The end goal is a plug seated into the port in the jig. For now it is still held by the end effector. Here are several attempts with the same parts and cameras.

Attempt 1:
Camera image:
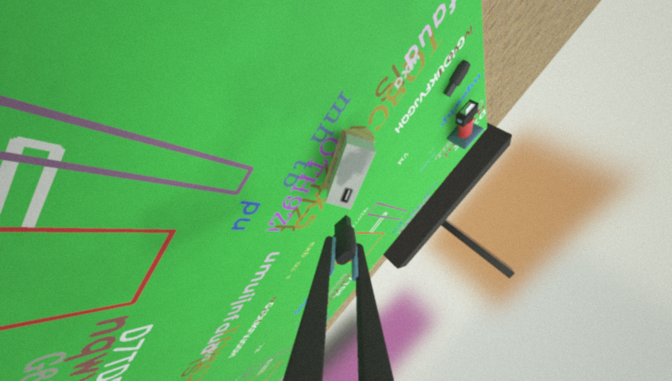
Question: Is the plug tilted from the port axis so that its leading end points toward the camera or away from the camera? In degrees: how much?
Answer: Away, 1°
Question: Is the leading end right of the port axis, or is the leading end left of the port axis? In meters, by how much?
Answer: Left, 0.0027 m
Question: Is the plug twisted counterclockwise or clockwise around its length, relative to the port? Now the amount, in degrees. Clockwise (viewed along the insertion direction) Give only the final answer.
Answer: Clockwise, 25°
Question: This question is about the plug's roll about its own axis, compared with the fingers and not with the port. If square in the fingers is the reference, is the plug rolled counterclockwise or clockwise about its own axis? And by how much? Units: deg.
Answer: Clockwise, 25°
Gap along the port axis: 0.0289 m

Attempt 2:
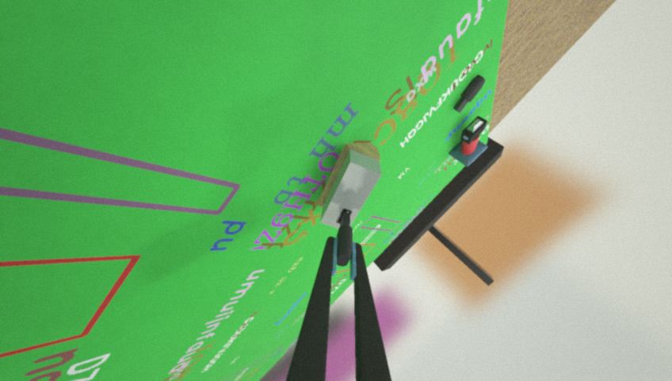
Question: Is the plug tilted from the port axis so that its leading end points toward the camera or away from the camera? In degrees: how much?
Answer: Toward, 7°
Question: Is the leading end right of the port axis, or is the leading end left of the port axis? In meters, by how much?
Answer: Right, 0.0008 m
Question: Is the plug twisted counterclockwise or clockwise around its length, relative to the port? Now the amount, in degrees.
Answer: Counterclockwise, 11°
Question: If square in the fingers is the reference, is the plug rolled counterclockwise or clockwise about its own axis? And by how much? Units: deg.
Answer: Counterclockwise, 6°
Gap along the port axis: 0.0044 m

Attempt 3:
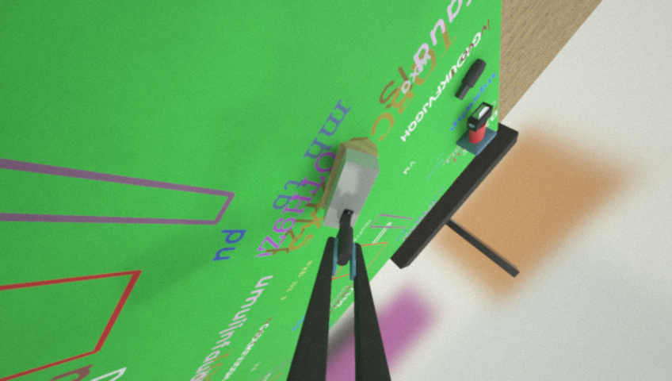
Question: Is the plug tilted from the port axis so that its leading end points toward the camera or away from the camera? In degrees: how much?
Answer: Toward, 2°
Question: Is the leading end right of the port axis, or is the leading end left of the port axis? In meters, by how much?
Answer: Left, 0.0007 m
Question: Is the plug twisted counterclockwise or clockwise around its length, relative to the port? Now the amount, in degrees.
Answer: 0°
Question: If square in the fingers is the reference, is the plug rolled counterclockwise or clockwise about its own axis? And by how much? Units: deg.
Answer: 0°
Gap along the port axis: 0.0007 m

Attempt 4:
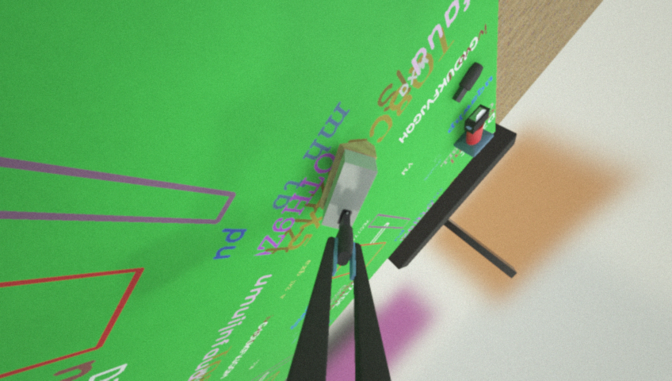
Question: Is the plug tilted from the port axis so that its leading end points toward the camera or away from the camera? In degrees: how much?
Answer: 0°
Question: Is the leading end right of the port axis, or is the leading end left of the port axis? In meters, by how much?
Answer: 0.0000 m
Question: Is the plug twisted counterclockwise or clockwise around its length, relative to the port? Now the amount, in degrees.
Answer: 0°
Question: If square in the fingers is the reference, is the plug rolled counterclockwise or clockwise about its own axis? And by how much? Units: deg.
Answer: 0°
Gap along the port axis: 0.0031 m

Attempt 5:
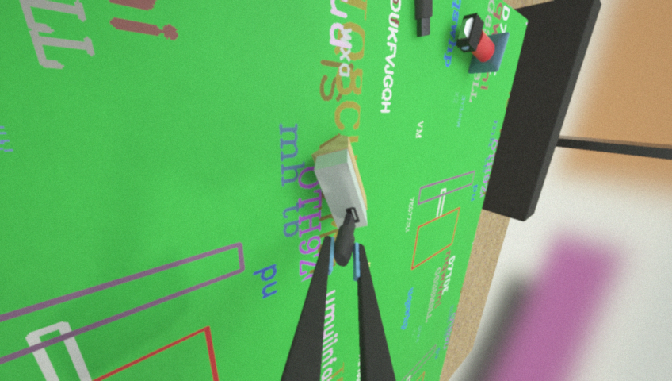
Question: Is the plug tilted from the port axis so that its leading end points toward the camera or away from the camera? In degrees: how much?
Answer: Toward, 3°
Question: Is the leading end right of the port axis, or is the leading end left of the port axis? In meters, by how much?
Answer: Left, 0.0014 m
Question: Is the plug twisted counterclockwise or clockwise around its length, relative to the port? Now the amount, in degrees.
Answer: Clockwise, 3°
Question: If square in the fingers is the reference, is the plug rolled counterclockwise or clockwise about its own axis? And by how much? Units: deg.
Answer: Counterclockwise, 32°
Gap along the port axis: 0.0036 m

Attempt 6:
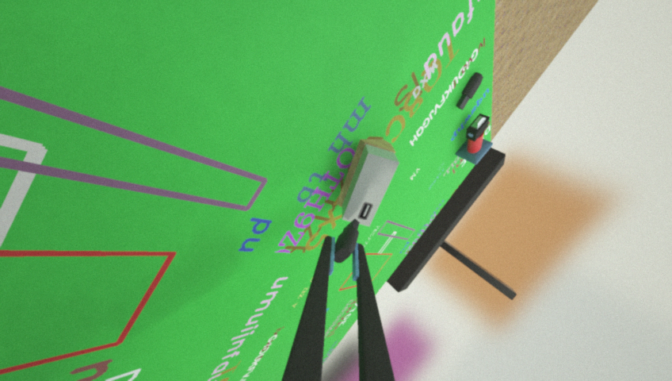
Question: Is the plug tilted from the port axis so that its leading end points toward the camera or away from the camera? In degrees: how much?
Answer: Away, 6°
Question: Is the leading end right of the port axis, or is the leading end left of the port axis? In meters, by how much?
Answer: Left, 0.0105 m
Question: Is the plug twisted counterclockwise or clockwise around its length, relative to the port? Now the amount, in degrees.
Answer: Clockwise, 22°
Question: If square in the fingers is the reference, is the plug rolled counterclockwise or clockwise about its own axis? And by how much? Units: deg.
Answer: Clockwise, 22°
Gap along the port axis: 0.0086 m
